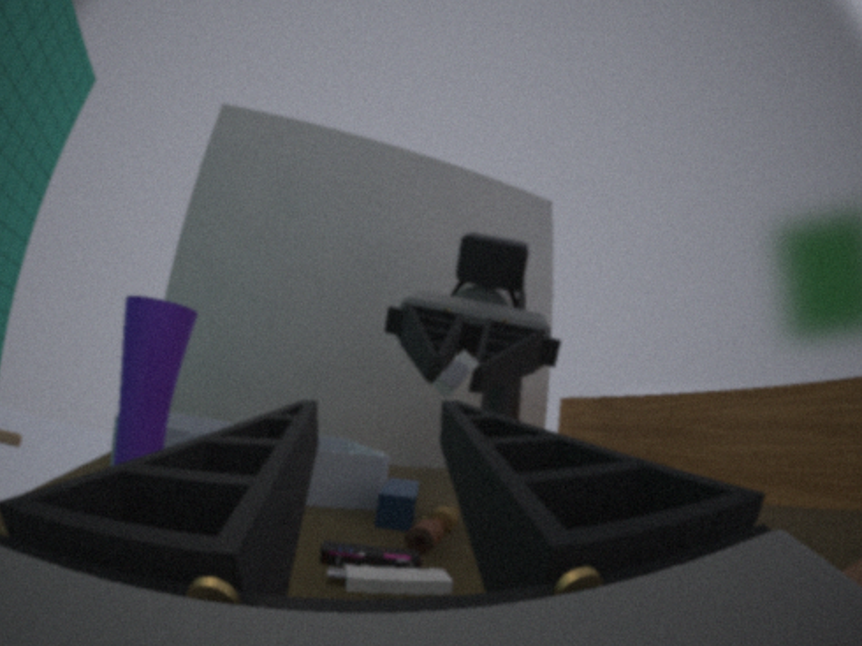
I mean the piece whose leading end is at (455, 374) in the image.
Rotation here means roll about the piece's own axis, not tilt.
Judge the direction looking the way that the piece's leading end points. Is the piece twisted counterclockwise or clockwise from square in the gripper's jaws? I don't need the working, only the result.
counterclockwise

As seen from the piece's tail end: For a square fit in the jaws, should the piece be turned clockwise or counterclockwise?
clockwise
